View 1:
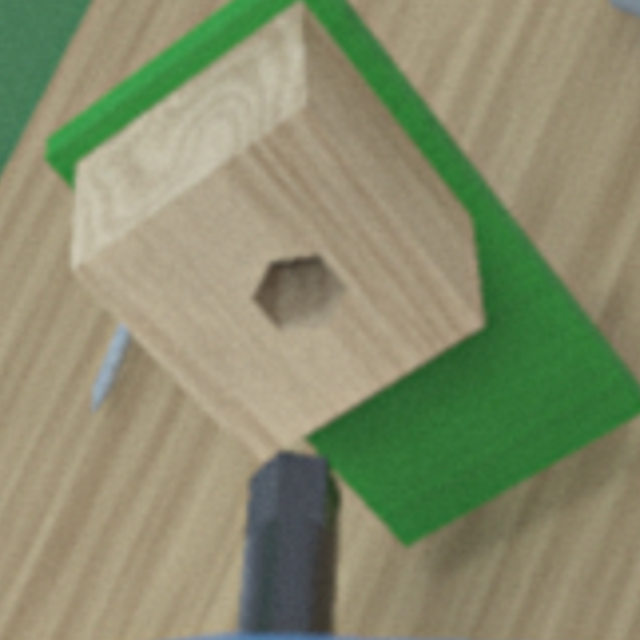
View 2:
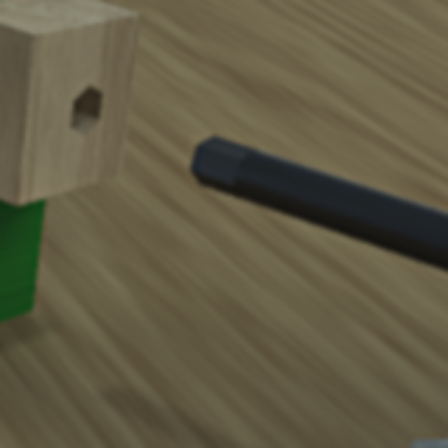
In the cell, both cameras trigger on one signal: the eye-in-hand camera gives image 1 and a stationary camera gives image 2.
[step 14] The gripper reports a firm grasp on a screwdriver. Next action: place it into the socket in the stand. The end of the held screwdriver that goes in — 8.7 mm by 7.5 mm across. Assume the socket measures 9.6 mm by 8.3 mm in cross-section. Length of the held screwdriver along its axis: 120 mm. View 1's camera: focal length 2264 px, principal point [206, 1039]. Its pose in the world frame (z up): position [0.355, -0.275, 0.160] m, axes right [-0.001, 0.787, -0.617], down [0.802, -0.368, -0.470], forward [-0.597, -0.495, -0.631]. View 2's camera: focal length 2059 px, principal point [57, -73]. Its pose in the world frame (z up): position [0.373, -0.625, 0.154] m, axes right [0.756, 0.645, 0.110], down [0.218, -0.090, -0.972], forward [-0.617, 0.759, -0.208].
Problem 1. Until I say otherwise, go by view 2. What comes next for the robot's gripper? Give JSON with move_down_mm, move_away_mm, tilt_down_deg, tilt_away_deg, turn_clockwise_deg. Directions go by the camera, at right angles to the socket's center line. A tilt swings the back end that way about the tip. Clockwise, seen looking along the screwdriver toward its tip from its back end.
{"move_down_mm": -1.1, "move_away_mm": 1.2, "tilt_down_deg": 1, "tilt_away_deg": 4, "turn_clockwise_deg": -17}
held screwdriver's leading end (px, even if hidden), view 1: [296, 481]
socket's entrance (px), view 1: [299, 293]
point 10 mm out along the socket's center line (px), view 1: [301, 356]
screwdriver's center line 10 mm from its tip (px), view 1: [291, 553]
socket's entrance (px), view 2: [86, 110]
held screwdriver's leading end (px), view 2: [204, 159]
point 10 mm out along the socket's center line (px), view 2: [131, 126]
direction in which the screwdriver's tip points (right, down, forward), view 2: [-0.72, -0.19, 0.67]
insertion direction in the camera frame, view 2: [-0.76, -0.22, 0.62]
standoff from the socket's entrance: 27 mm
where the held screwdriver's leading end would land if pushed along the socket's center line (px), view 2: [80, 114]
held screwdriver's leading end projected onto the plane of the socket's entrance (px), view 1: [289, 305]
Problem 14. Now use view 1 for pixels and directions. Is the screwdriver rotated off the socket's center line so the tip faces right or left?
right
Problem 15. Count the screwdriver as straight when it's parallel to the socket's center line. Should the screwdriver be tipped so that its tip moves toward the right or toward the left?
Its tip should move toward the left.
